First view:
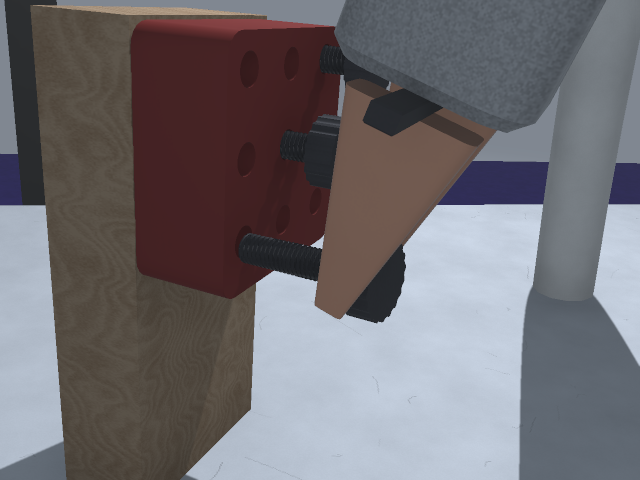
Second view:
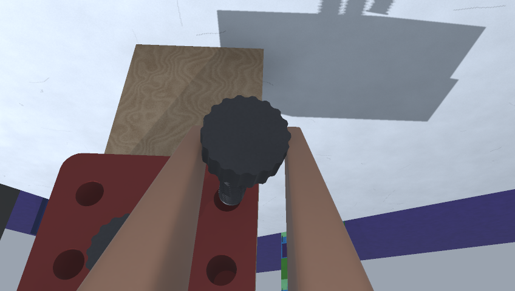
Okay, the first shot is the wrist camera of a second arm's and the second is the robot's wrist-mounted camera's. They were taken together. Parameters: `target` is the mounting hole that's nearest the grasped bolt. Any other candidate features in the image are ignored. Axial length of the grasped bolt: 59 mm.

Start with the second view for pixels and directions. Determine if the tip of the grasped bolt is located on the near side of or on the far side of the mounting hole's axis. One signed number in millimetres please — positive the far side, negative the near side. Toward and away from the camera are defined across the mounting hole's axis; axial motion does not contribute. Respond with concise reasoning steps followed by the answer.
The second view: tip at (231, 193), mounting hole at (227, 198)
The first view: tip at (247, 247), mounting hole at (243, 241)
Let g be the gap along the axis, d the offset away from the second view's camera, and s the offset to the right in the second view
s ≈ 2.0 mm
In the second view it looks 1.9 mm out along the axis: 0.38 g + 0.92 d - 0.01 s = 1.9
In the first view it looks 1.8 mm out along the axis: 0.88 g + 0.27 d - 0.38 s = 1.8
Solving: g = 2.6 mm, d = 1.0 mm
=> 1.0
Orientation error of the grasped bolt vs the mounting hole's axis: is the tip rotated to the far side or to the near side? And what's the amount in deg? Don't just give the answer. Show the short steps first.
Tip at (231, 193)
50 mm back along its center line: (243, 145)
If it were straight, that would be at (224, 135)
The difference has a component of 11.4 px to the near side
At about 2.5 px/mm, that's 11.4 / 2.5 = 4.6 mm
Its rear end leans asin(4.6 / 50) = 5° that way, so its tip points to the far side
=> 5° to the far side
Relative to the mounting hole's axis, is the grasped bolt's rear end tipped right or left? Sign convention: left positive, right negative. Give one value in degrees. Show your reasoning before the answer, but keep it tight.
Tip at (231, 193)
50 mm back along its center line: (243, 145)
If it were straight, that would be at (224, 135)
The difference has a component of 17.5 px right
At about 2.95 px/mm, that's 17.5 / 2.95 = 5.9 mm
Its rear end leans asin(5.9 / 50) = 7° that way, so its tip points left
=> -7
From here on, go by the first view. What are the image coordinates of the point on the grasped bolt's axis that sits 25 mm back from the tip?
(302, 261)
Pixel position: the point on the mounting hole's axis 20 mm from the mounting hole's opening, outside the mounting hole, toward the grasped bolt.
(290, 253)
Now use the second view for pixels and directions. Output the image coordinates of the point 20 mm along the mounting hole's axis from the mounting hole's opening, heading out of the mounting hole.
(224, 180)
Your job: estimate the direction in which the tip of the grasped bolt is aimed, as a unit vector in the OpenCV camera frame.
[-0.15, 0.44, 0.88]
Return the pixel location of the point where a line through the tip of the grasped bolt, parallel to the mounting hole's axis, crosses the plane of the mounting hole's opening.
(231, 195)
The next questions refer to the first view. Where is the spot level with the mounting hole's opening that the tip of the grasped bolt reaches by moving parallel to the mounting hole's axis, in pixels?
(241, 246)
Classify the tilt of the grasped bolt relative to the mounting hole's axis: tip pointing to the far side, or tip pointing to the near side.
Far side
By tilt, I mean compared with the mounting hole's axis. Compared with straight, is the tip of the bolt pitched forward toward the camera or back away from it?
The tip is pitched back away from the camera.
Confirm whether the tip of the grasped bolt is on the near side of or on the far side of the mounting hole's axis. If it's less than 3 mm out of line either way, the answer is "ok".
ok
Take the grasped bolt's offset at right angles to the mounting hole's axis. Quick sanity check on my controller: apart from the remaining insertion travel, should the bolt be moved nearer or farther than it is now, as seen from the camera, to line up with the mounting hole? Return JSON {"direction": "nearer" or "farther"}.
{"direction": "farther"}
